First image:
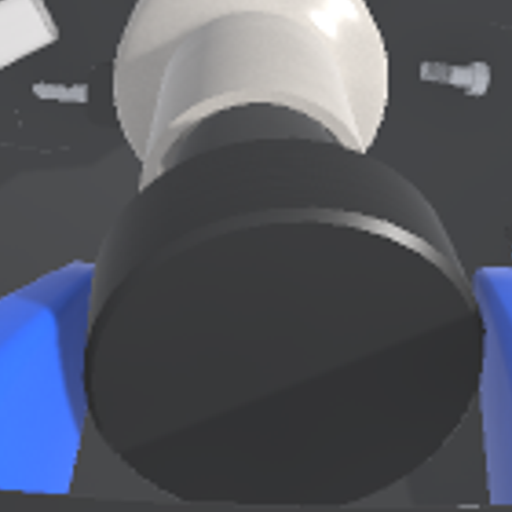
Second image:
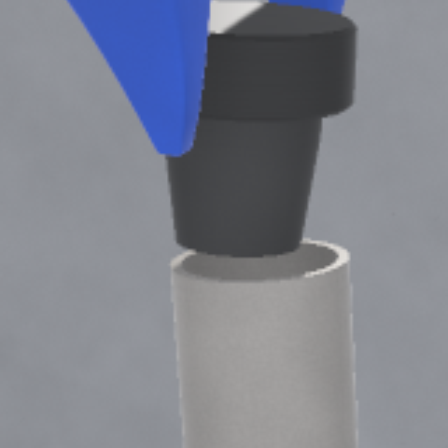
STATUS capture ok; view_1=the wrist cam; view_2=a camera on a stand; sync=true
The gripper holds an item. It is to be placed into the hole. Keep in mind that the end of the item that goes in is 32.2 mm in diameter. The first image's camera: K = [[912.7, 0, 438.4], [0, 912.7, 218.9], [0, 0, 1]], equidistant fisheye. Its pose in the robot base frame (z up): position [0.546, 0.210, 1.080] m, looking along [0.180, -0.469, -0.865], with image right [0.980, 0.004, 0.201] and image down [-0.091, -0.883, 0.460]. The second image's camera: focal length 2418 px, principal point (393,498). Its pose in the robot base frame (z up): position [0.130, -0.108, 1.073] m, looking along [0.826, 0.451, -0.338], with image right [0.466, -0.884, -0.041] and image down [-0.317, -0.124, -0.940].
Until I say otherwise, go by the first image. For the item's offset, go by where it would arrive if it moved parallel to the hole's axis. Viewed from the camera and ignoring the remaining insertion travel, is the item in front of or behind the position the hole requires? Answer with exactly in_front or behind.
in_front
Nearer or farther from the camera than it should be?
nearer
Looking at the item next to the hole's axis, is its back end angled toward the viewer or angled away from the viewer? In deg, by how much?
5 deg away
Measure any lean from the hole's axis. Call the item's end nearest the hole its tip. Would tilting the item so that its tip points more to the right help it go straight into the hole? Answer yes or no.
yes
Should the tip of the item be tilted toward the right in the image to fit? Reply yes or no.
yes
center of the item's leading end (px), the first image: (256,180)
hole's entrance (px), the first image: (256,201)
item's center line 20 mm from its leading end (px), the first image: (267,256)
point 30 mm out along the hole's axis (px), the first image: (263,306)
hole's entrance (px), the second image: (259,259)
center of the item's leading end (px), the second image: (238,241)
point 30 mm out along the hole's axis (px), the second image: (250,114)
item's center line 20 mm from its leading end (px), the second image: (241,145)
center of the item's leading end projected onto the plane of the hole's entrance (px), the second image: (239,257)
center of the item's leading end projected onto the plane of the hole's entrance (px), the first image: (255,171)
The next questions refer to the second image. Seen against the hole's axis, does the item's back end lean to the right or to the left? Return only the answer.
right
